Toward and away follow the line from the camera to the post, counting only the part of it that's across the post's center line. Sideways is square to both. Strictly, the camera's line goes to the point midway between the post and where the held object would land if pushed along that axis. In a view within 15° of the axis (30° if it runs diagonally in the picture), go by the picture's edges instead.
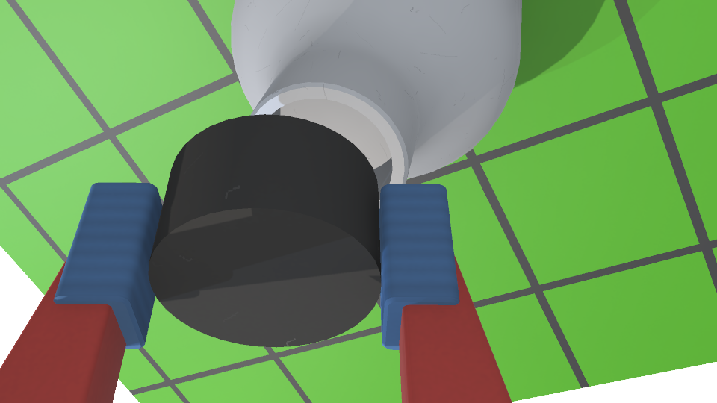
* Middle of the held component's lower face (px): (275, 192)
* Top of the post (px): (323, 161)
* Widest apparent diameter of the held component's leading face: 208 px
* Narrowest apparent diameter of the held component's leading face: 141 px
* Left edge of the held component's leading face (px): (172, 165)
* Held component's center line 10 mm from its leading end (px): (270, 237)
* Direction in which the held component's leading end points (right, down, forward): [0.00, -0.73, 0.68]
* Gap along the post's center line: 11.1 mm
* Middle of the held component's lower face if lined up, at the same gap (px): (308, 195)
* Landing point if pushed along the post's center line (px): (292, 158)

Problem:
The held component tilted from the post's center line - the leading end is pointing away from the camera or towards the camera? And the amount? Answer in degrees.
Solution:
7.6° towards

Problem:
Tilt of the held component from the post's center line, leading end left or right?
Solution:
Left

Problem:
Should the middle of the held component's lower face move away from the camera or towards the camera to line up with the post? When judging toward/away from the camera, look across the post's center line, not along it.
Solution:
Towards

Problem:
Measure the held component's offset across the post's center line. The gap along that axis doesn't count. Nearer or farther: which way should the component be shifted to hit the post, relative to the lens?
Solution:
Nearer
